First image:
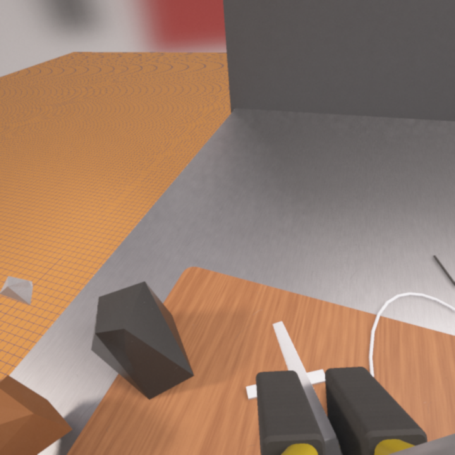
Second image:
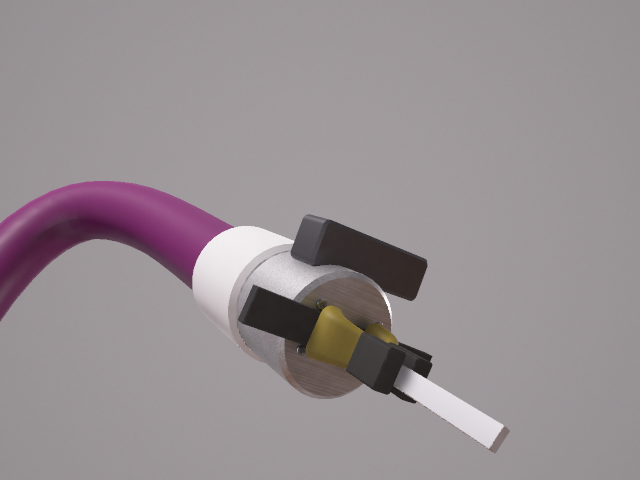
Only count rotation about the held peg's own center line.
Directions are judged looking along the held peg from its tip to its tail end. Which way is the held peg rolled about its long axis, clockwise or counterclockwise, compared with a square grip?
Clockwise
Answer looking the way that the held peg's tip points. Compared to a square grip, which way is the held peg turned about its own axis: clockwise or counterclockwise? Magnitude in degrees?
Counterclockwise, 15°
